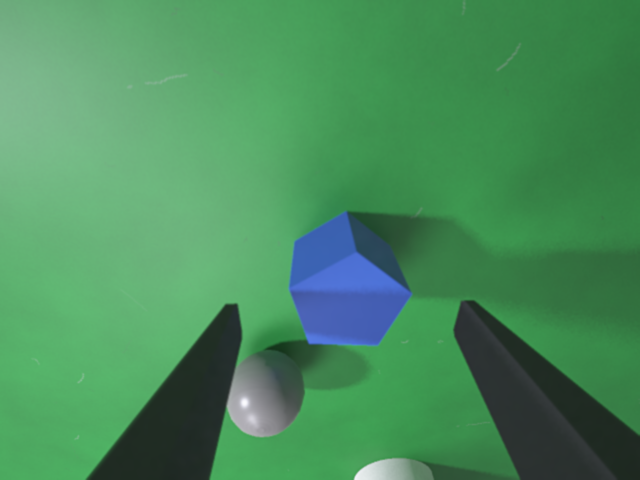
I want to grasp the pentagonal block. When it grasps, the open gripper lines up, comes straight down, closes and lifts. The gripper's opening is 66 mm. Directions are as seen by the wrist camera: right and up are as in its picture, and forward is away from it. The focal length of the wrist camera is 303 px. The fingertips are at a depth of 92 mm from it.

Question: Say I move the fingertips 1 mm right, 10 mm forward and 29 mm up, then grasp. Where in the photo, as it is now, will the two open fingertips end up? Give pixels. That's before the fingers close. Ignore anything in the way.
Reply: (250, 226) and (444, 224)

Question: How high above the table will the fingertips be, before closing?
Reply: 14 mm

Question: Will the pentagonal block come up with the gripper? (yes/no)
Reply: no
